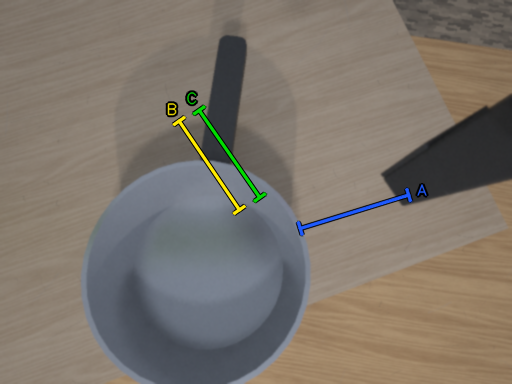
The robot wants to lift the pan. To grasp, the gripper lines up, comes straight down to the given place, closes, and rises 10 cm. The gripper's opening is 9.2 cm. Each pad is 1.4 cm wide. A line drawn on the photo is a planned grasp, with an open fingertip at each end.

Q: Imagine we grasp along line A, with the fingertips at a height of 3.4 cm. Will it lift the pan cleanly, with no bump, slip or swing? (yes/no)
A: no

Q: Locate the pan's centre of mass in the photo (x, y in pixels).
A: (206, 261)
